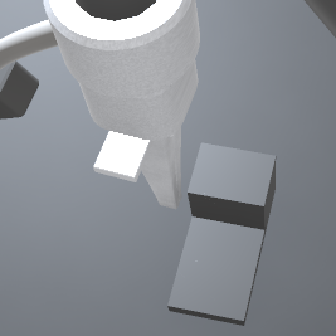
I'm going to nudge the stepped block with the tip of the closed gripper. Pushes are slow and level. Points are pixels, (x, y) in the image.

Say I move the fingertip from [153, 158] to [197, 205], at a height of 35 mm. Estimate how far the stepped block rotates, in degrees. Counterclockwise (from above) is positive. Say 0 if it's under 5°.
13
